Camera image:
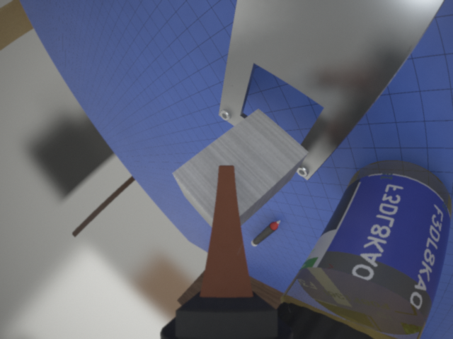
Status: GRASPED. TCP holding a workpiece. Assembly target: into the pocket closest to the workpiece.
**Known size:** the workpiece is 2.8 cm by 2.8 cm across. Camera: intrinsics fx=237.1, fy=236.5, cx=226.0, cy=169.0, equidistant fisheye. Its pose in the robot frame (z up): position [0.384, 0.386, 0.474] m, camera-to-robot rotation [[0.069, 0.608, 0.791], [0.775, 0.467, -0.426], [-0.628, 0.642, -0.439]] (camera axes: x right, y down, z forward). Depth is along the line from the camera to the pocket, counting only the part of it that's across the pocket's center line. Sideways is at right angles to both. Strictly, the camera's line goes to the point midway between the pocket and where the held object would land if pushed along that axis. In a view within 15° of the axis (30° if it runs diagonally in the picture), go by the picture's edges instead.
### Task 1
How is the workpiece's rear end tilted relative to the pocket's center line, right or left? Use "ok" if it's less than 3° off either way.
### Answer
left

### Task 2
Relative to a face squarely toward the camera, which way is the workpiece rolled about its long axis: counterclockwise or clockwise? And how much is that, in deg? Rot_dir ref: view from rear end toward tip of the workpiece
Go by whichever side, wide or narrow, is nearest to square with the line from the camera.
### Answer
counterclockwise, 15°

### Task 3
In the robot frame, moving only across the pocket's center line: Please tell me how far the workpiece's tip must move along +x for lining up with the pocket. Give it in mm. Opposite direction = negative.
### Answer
-12

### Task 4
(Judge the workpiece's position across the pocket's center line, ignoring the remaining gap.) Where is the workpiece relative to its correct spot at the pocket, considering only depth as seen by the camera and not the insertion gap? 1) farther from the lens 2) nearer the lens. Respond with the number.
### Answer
1

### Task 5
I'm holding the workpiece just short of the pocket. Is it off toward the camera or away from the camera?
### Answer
It's off away from the camera.

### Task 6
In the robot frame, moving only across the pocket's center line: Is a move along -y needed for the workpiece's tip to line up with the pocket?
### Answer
yes

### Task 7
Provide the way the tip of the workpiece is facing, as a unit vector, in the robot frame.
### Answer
[-0.10, 0.18, -0.98]

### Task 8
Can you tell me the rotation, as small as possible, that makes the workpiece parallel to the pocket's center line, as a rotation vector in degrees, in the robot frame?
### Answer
[-10, -6, 0]

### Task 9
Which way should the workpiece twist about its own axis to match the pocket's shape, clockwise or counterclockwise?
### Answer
clockwise

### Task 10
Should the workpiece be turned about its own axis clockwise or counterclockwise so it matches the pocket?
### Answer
clockwise

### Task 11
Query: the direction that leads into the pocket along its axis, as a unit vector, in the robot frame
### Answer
[0.00, 0.00, -1.00]

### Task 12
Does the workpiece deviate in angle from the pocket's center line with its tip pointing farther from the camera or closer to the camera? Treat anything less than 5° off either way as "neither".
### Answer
closer

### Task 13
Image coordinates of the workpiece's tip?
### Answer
(276, 146)

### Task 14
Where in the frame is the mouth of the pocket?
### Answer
(276, 111)

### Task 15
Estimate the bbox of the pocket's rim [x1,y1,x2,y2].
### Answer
[239, 62, 324, 154]

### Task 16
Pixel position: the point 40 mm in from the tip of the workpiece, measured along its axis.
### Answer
(209, 203)

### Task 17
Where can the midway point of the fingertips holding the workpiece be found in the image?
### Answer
(226, 183)

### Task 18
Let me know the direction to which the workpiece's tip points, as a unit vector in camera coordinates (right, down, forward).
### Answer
[0.75, -0.61, 0.27]

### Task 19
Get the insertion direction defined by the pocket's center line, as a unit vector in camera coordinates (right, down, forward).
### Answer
[0.63, -0.64, 0.44]

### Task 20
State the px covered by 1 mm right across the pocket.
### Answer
2.2

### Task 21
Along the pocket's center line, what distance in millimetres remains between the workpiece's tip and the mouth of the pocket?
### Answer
8 mm

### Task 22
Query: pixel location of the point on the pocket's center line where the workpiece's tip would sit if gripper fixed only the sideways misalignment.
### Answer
(266, 120)

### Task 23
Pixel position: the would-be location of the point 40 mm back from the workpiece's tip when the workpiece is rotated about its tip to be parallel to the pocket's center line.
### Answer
(220, 209)

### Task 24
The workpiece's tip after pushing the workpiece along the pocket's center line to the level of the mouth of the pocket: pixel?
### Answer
(285, 136)
